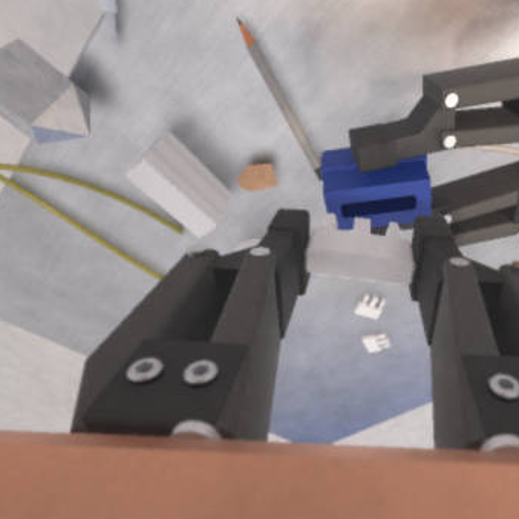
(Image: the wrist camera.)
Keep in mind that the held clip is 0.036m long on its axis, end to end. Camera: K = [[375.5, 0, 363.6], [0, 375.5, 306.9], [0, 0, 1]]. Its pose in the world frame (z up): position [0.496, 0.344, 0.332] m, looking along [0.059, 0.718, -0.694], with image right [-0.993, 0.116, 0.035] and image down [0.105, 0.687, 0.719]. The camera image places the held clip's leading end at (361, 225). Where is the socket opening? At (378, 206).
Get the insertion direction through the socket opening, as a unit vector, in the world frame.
[0.01, 0.04, -1.00]
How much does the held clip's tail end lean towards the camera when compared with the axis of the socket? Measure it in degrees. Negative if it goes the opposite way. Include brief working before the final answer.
Leading end at (361, 225)
30 mm back along its center line: (360, 259)
If it were straight, that would be at (365, 273)
The difference has a component of 13.2 px nearer to the camera
At about 2.45 px/mm, that's 13.2 / 2.45 = 5.4 mm
Its tail end leans asin(5.4 / 30) = 10° that way, so its leading end points further from the camera
Answer: 10
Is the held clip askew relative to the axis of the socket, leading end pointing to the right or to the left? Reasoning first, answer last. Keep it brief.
Leading end at (361, 225)
30 mm back along its center line: (360, 259)
If it were straight, that would be at (365, 273)
The difference has a component of 3.2 px to the left
At about 3.07 px/mm, that's 3.2 / 3.07 = 1.0 mm
Its tail end leans asin(1.0 / 30) = 2° that way, so its leading end points to the right
Answer: Right
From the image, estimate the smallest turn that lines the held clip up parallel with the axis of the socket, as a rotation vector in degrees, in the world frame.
[-10, -2, 0]
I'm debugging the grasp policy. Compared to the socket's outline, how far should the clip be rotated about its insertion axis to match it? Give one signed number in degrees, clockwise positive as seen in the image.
-15°
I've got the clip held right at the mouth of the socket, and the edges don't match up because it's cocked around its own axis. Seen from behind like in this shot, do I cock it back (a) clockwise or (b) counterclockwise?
b
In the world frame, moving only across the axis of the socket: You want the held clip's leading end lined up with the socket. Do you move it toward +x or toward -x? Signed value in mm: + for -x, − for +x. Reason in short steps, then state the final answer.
Move to the right ≈ 7.4 mm, along [-1.00, 0.02, -0.01]
Move further from the camera ≈ 0.0 mm, along [0.01, 1.00, 0.04]
x: 7.4 × -1.0 + 0.0 × 0.01 = -7.4 mm
Answer: 7.4
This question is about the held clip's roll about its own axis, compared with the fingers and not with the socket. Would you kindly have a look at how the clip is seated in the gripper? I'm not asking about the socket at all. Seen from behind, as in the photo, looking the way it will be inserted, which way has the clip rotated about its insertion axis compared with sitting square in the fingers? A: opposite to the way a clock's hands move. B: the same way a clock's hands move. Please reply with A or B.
B
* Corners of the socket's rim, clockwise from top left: (339, 204), (416, 194), (416, 209), (342, 218)
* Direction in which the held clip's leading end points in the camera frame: [0.01, -0.55, 0.83]
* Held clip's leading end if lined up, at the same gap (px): (380, 222)
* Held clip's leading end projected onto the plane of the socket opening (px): (360, 209)
